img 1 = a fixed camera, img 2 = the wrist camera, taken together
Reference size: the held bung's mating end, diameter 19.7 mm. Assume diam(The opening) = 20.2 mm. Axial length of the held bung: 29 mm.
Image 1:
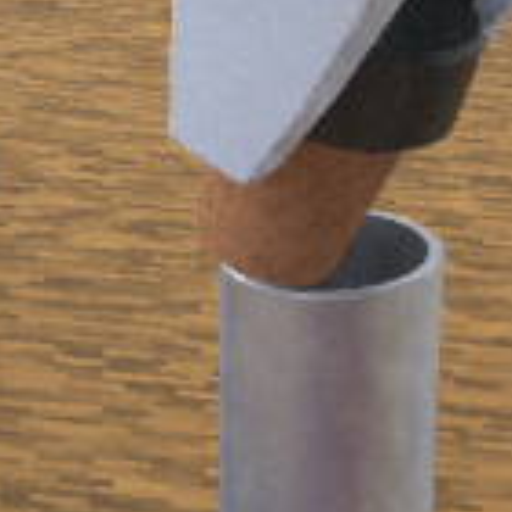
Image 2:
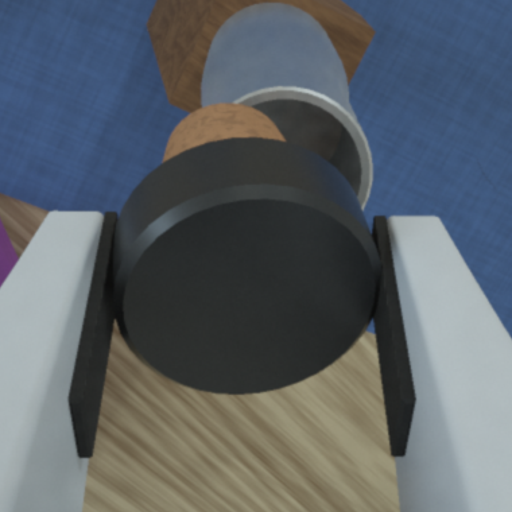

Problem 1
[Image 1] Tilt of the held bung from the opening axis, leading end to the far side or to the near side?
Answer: Far side

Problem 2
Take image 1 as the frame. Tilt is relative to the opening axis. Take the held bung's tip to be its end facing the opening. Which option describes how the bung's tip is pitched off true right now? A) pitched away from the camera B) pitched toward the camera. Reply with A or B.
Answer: A

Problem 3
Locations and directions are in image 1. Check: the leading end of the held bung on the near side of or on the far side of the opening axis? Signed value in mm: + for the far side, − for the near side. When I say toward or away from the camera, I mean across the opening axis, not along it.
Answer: -4.6

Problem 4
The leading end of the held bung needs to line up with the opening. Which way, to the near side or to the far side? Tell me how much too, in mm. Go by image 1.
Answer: Far side, 4.6 mm

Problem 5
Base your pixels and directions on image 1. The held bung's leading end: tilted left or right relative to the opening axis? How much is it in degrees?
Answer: Left, 17°

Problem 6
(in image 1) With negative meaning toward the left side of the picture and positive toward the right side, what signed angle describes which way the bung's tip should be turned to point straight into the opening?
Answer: +17°

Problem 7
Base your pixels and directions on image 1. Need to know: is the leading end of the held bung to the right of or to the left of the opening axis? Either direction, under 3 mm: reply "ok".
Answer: Left

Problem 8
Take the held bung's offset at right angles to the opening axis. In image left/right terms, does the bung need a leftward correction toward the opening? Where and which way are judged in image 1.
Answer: No

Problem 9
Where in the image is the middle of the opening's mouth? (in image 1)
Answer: [330, 249]

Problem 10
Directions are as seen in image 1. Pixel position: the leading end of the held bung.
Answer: [264, 247]

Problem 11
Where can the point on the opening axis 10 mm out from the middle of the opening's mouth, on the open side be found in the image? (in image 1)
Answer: [333, 161]

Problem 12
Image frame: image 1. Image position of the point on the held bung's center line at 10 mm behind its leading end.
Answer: [293, 163]

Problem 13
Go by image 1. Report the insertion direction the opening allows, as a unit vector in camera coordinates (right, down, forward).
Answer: [0.08, 0.86, 0.50]

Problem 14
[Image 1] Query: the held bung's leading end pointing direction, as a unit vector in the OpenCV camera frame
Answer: [-0.19, 0.79, 0.58]

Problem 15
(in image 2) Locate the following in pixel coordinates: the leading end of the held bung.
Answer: [225, 155]

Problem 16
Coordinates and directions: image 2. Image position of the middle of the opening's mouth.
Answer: [284, 175]

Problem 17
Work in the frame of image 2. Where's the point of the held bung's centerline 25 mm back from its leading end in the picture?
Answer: [247, 278]

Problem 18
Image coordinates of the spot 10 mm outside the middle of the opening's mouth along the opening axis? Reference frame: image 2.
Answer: [287, 199]

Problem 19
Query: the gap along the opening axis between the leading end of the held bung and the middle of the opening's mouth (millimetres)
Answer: 2.3 mm

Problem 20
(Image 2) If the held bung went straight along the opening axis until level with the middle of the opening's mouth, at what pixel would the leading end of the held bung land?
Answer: [225, 150]

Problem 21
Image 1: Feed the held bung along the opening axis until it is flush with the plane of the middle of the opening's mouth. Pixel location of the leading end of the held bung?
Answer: [264, 267]

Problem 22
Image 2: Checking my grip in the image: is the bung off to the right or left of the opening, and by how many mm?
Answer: Left, 7.5 mm

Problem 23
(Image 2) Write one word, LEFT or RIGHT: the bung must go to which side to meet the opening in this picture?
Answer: RIGHT
